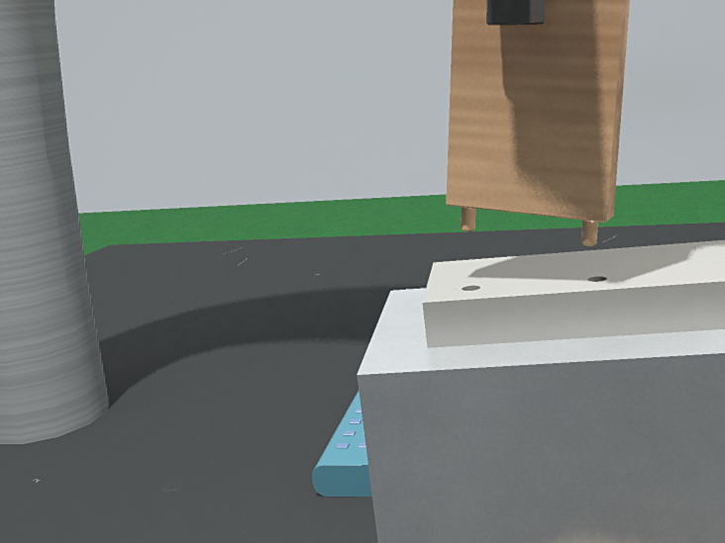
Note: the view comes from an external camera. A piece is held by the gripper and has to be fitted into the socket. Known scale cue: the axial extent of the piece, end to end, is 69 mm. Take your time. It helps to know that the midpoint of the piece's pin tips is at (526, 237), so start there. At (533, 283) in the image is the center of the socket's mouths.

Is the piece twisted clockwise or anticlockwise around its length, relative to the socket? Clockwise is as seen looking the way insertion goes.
clockwise
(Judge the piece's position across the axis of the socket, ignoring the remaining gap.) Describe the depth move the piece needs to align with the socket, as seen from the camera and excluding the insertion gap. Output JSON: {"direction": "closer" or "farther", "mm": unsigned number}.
{"direction": "closer", "mm": 2}
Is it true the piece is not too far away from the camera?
No
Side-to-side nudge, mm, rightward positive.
1 mm
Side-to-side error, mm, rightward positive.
-1 mm
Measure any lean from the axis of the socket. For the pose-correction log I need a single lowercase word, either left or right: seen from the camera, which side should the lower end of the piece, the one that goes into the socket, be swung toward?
right
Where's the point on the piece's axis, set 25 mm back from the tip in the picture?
(531, 144)
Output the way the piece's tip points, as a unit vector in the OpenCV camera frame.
[-0.02, 0.97, 0.22]
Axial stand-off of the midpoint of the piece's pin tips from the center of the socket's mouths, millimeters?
12 mm
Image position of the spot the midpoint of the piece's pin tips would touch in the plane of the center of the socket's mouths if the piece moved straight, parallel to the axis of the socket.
(530, 281)
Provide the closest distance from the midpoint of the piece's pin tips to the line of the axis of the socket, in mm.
2 mm
